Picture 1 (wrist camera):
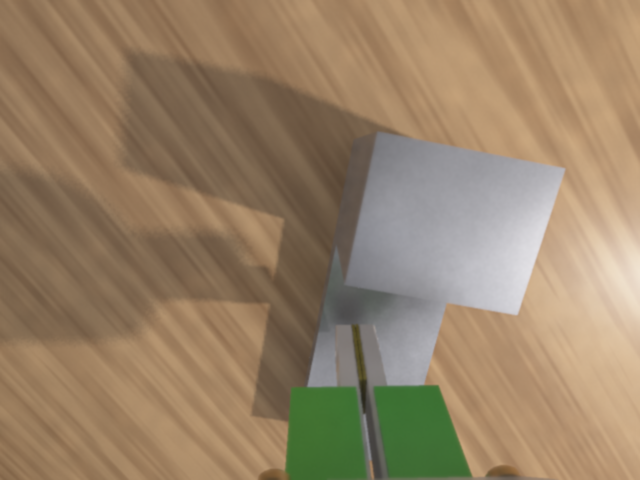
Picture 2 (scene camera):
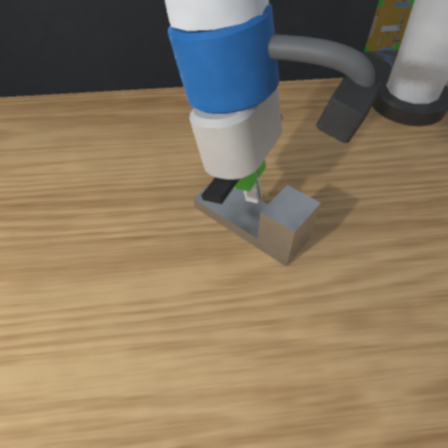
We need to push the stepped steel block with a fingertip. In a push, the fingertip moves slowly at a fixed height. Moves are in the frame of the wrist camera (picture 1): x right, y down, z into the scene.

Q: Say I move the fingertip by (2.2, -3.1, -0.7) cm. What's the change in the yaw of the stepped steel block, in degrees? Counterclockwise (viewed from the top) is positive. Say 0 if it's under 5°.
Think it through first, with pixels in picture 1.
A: The push goes from (354, 340) to (438, 231).
In picture 1, it goes mostly up.
The center of mass is at (396, 273). Projected to the push's height, it's at (401, 280).
The push's line passes through the center of mass.
Pushing up, through the center of mass, slides it with almost no turn.
Answer: 0
